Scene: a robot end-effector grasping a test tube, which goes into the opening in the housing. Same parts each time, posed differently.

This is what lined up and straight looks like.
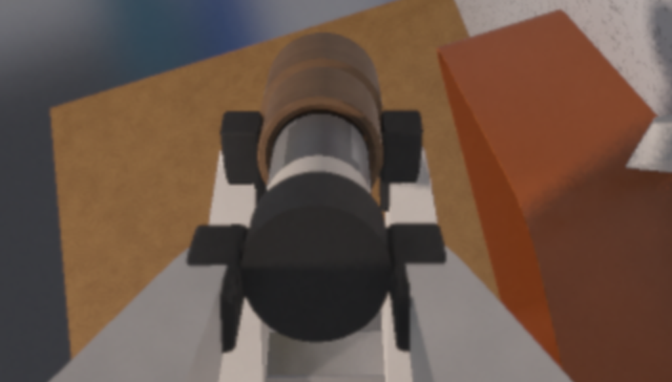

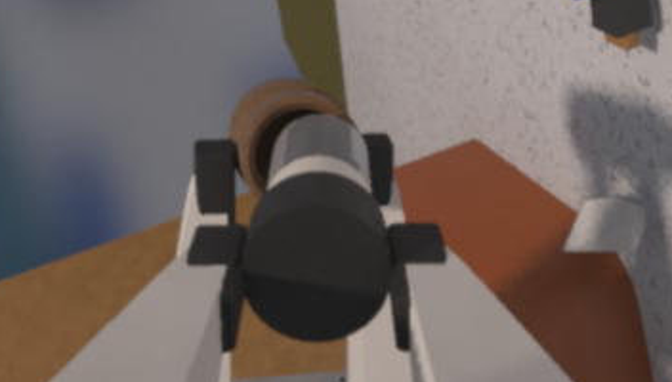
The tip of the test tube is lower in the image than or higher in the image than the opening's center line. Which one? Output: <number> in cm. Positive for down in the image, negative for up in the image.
-0.03
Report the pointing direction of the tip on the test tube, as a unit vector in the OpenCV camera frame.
[0.01, -0.23, 0.97]

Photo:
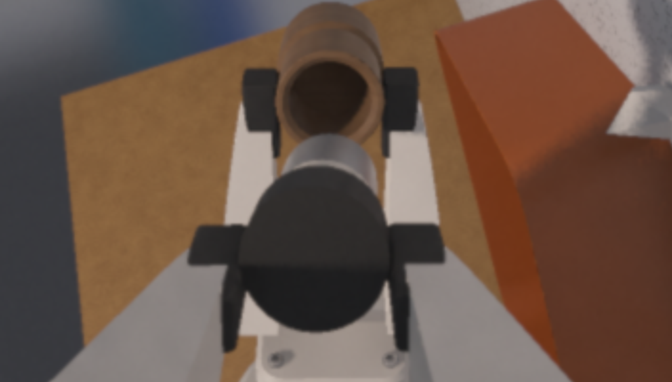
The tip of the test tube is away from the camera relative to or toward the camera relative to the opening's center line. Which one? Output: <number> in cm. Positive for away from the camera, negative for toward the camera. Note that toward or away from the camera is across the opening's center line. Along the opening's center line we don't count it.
0.68
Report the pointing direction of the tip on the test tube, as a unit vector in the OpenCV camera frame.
[0.05, -0.09, 0.99]

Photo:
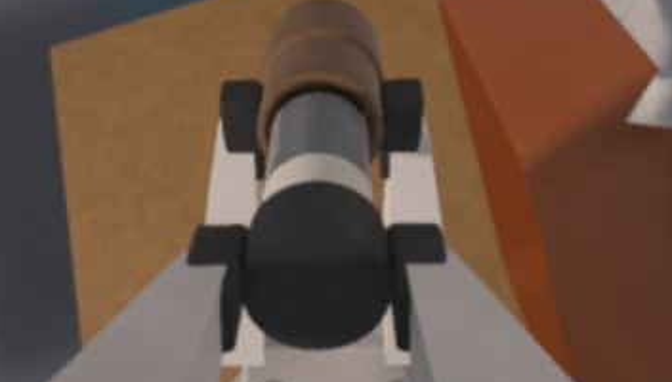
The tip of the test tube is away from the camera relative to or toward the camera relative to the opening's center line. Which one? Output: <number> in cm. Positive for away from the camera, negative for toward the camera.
-0.01
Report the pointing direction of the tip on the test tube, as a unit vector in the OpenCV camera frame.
[0.00, -0.40, 0.92]

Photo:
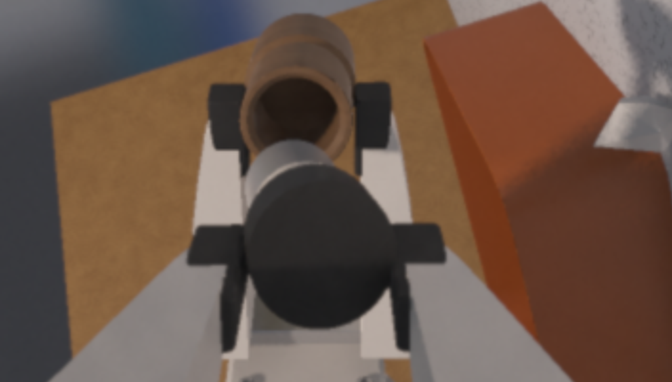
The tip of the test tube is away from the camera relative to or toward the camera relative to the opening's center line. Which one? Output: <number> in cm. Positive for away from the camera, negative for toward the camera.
0.70
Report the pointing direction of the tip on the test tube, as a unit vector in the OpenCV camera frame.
[-0.14, -0.05, 0.99]

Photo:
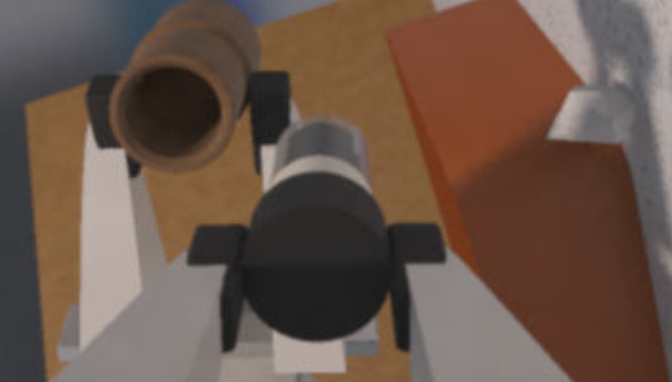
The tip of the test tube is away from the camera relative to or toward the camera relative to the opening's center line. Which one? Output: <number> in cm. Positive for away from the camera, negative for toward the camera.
0.02
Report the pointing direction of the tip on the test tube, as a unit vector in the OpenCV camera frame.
[0.01, -0.23, 0.97]

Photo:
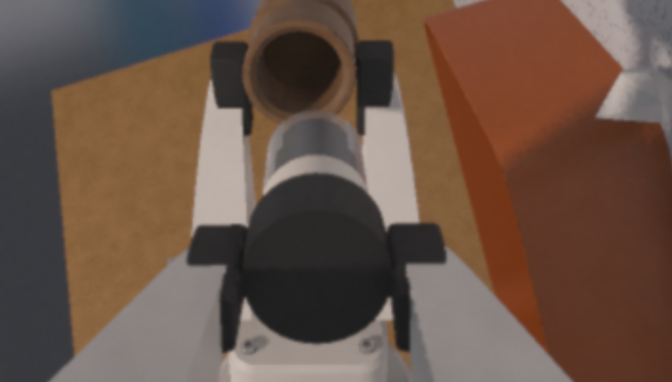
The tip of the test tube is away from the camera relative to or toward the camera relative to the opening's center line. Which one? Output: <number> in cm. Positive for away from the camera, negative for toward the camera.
0.96
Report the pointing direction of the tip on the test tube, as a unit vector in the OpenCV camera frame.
[-0.02, -0.26, 0.96]

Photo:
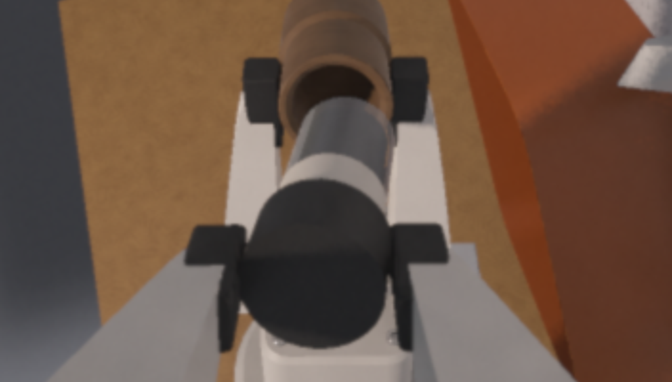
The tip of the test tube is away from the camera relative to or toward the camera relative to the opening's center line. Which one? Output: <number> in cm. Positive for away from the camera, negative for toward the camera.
-0.32
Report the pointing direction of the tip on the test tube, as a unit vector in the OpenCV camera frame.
[0.14, -0.37, 0.92]
